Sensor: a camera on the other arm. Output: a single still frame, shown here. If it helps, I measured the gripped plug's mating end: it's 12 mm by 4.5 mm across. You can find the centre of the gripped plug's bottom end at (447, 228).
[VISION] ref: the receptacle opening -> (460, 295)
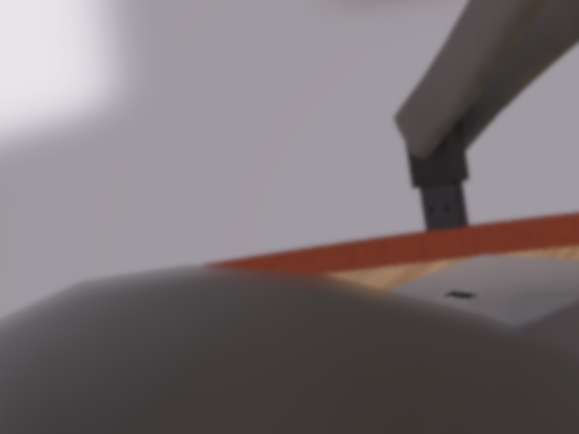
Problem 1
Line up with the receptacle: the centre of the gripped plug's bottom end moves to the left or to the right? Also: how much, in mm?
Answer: 0 mm
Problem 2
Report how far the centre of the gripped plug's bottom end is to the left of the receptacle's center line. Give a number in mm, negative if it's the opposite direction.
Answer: 0
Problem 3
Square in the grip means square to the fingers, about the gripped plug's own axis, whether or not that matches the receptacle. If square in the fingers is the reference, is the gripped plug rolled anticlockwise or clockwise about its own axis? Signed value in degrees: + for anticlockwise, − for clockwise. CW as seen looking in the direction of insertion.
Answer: +9.3
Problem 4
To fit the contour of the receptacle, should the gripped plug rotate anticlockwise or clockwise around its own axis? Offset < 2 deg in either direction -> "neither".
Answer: clockwise
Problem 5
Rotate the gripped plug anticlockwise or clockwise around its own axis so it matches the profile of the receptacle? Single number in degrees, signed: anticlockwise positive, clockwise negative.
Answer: -15.4
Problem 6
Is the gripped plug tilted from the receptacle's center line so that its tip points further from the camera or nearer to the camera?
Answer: nearer
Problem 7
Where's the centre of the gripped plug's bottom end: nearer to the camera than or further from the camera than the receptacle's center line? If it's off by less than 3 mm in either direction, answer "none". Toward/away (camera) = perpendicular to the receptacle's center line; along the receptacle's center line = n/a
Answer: none
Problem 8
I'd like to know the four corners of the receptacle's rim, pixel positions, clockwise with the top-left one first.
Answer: (440, 296), (453, 290), (480, 294), (467, 300)
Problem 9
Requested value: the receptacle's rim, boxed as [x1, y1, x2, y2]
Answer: [440, 290, 480, 300]
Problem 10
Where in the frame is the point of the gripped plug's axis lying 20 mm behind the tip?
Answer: (436, 155)
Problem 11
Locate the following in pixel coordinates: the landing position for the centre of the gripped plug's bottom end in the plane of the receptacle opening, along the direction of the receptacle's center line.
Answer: (460, 295)
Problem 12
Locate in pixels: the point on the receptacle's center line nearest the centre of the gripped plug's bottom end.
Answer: (447, 228)
